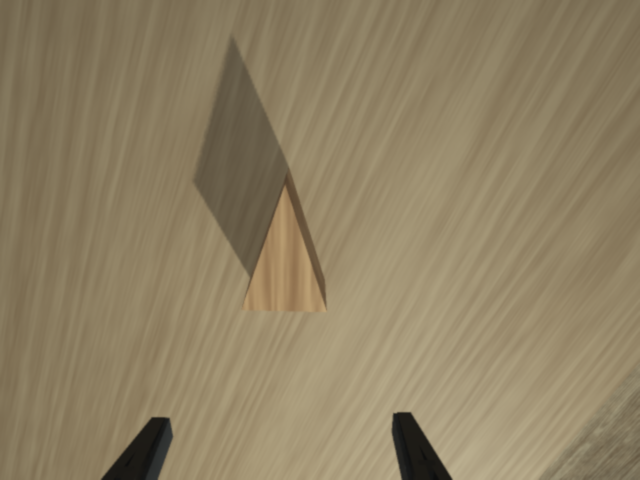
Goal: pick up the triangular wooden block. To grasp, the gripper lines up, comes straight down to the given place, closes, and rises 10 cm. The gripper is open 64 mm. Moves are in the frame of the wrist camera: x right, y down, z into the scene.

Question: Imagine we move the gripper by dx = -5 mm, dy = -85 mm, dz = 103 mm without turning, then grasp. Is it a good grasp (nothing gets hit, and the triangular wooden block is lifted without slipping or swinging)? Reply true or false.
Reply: true
